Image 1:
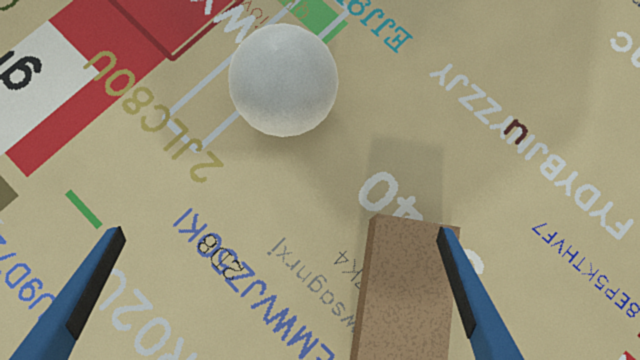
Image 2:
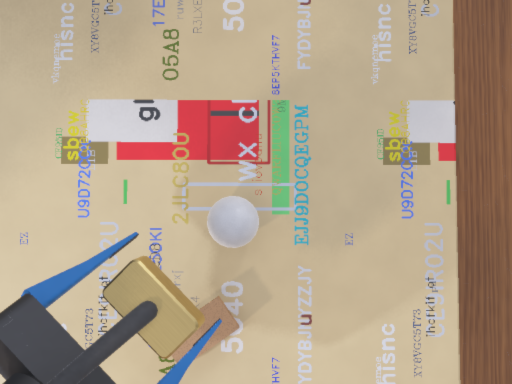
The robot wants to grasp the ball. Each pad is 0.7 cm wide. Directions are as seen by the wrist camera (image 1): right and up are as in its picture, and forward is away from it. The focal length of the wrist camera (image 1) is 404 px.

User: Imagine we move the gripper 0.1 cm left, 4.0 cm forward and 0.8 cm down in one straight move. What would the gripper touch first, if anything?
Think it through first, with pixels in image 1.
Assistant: Path of the gripper's tip: (281, 233) to (289, 240)
Height above the table: 5.9 cm to 1.8 cm
After 3.2 cm, a finger hits the box at (414, 244).
Answer: The box
